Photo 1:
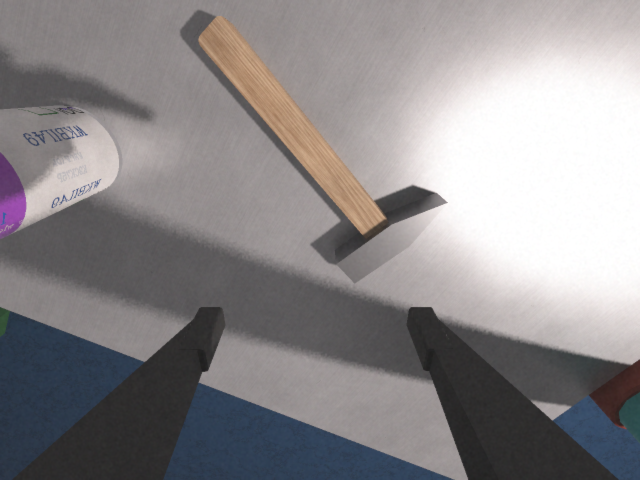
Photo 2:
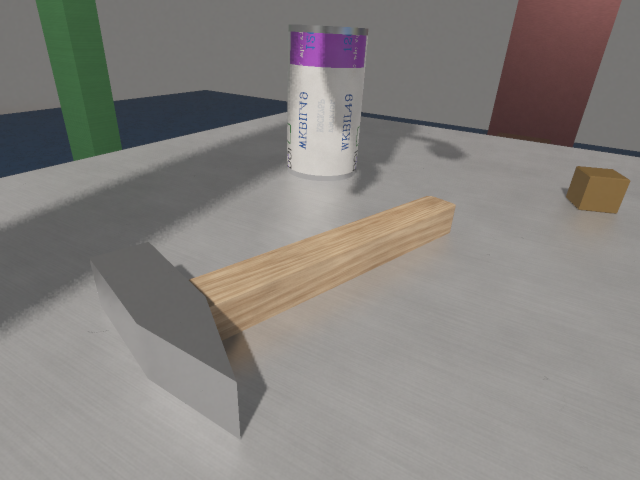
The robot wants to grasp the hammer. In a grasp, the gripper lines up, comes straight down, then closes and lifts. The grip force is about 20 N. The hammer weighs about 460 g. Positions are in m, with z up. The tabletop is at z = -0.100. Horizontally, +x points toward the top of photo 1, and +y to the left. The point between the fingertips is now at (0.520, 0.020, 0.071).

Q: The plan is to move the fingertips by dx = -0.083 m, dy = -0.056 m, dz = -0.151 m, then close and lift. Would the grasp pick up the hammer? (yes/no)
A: no

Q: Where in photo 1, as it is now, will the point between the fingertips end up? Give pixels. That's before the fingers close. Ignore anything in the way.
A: (380, 278)

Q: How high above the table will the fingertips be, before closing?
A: 0.020 m
